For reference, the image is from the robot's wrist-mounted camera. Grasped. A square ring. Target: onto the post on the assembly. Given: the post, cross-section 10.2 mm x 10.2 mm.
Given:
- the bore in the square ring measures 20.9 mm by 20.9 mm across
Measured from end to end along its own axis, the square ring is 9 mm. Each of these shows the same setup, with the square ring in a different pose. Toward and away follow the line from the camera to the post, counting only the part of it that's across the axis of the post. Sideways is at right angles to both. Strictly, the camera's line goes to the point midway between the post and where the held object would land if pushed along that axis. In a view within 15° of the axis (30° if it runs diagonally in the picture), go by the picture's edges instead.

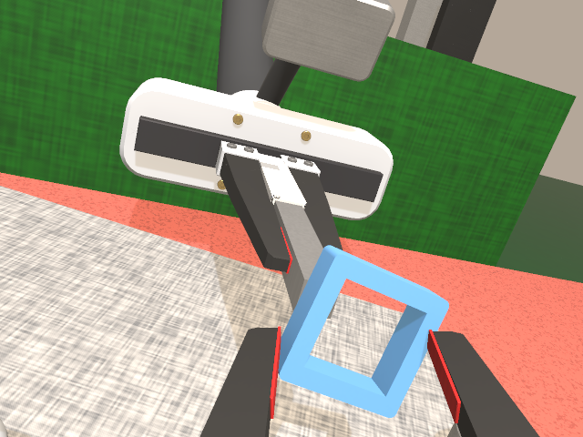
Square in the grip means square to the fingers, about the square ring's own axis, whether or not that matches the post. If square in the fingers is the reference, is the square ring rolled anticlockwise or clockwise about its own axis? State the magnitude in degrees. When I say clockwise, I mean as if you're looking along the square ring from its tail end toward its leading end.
25° clockwise
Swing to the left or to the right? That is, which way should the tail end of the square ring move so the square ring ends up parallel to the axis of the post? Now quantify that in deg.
7° left
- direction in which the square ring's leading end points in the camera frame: [-0.22, -0.16, 0.96]

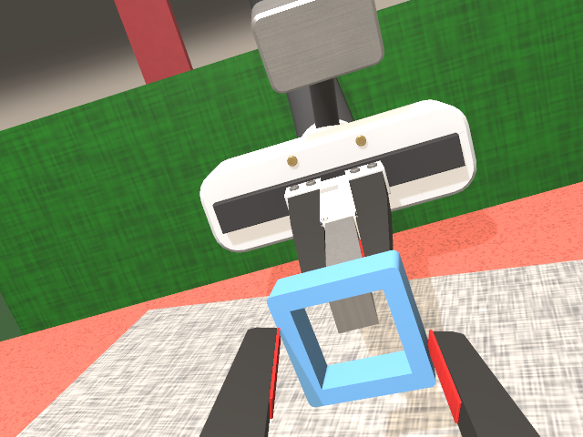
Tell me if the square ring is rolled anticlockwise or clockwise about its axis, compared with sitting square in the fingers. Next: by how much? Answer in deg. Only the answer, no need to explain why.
21° anticlockwise
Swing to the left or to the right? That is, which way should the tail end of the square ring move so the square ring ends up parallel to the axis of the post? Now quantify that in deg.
9° right
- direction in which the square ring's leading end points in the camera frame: [0.19, -0.34, 0.92]

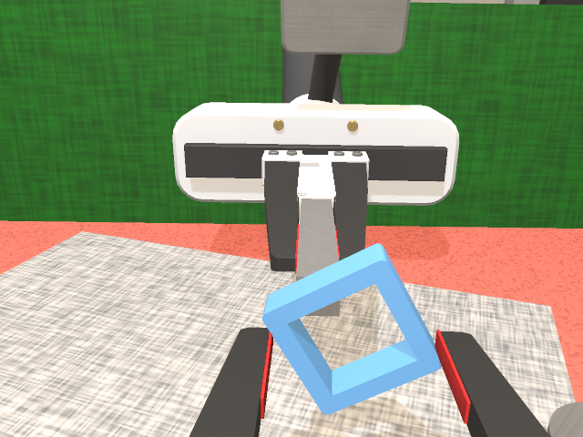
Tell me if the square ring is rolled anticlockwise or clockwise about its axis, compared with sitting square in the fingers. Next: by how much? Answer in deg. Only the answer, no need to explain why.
29° anticlockwise
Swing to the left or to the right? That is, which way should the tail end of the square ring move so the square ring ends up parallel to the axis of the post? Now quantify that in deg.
2° right
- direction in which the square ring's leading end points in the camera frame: [0.05, -0.34, 0.94]

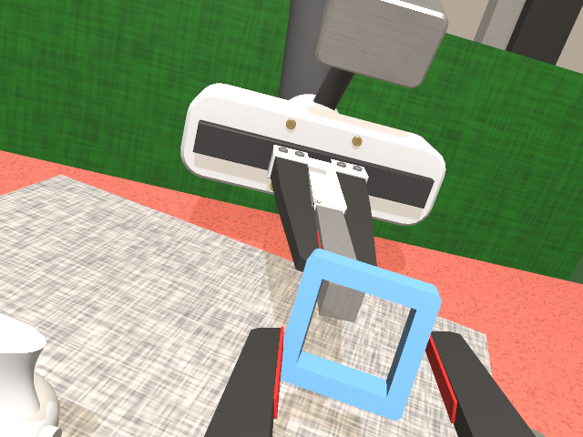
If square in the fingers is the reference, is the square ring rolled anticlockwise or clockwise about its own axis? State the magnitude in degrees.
15° clockwise
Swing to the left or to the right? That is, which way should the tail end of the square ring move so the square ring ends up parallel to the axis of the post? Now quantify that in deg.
7° right
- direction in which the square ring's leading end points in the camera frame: [0.16, -0.12, 0.98]

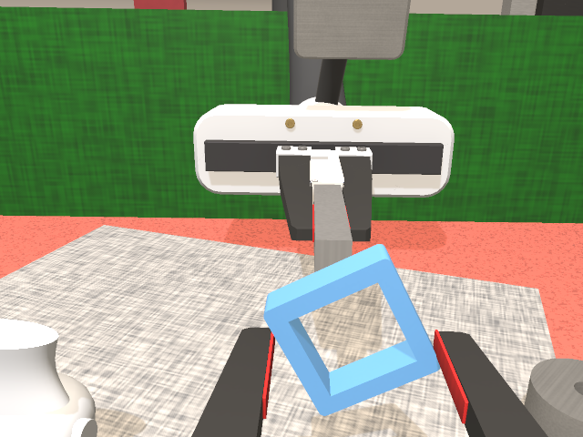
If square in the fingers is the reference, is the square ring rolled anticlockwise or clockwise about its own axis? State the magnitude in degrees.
27° anticlockwise
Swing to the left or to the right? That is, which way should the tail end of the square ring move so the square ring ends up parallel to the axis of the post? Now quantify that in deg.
0°
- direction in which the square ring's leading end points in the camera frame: [0.02, -0.31, 0.95]

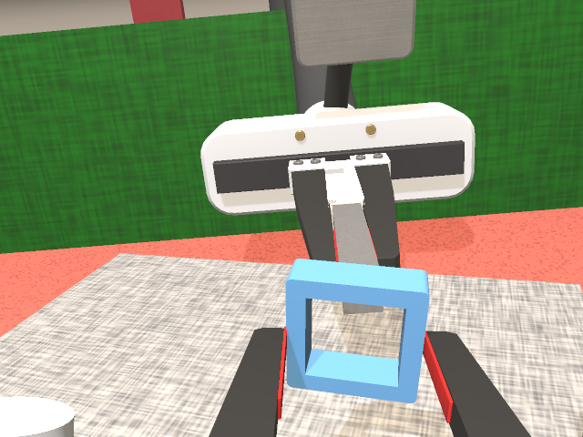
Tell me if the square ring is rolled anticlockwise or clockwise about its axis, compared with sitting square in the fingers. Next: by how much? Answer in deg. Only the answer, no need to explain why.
0°
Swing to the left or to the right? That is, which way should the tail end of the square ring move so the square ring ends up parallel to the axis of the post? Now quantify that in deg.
10° right
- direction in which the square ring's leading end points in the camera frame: [0.18, -0.42, 0.89]

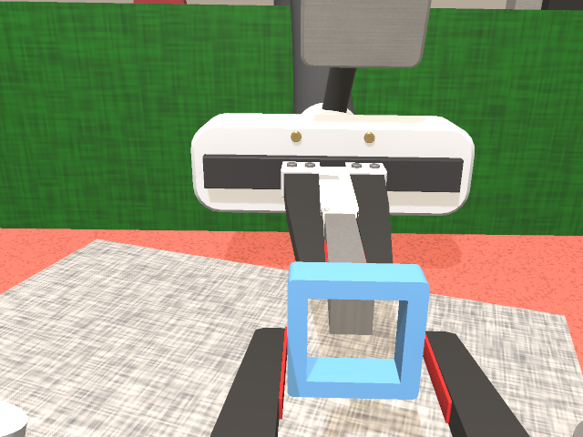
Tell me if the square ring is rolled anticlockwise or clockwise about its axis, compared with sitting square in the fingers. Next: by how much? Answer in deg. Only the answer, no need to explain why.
0°
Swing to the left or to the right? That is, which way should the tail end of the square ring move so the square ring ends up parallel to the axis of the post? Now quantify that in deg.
0°
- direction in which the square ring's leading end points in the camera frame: [0.02, -0.34, 0.94]

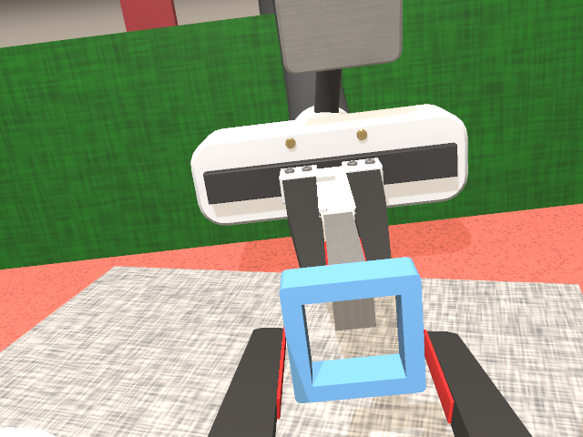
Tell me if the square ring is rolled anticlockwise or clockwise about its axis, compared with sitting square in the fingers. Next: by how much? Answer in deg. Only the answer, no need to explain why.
8° anticlockwise
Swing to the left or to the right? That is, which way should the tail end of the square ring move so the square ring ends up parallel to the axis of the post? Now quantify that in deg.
0°
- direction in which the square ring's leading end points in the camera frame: [0.01, -0.34, 0.94]
